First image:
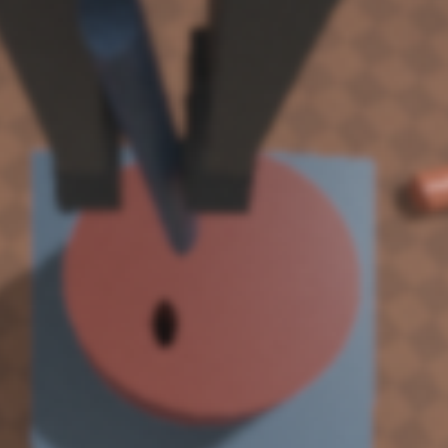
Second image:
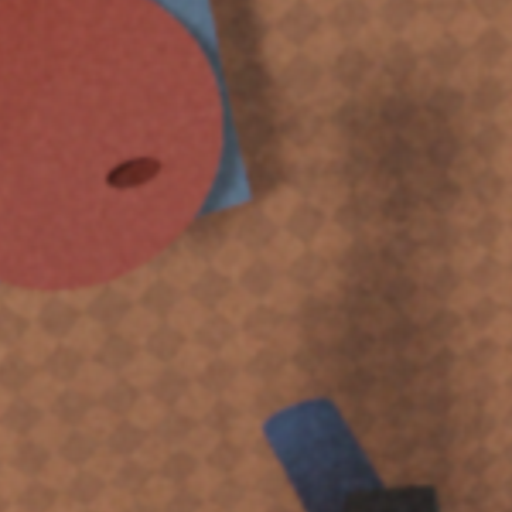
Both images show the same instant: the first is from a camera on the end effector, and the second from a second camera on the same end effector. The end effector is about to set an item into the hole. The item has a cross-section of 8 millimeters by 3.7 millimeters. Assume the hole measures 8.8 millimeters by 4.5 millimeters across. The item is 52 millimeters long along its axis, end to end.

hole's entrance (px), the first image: (164, 323)
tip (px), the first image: (181, 222)
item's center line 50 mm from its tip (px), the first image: (113, 16)
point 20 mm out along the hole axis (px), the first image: (168, 302)
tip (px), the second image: (297, 415)
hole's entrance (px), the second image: (133, 173)
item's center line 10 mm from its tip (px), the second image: (334, 479)
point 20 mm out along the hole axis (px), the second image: (168, 226)
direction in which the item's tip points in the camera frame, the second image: [-0.41, -0.41, 0.82]
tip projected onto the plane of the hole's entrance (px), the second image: (134, 172)
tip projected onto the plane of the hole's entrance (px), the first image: (164, 324)

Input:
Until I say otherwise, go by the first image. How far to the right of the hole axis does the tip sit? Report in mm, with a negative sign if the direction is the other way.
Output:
0

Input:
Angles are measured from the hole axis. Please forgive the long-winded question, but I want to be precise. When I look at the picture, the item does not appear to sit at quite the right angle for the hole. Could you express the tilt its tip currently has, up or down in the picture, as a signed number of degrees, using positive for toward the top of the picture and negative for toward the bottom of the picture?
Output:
-2°

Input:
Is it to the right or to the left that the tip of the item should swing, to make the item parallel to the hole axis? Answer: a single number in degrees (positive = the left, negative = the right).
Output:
7

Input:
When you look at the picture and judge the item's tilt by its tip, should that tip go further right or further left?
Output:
The tip should go further left.

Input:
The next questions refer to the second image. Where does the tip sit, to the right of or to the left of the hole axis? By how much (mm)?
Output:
0 mm
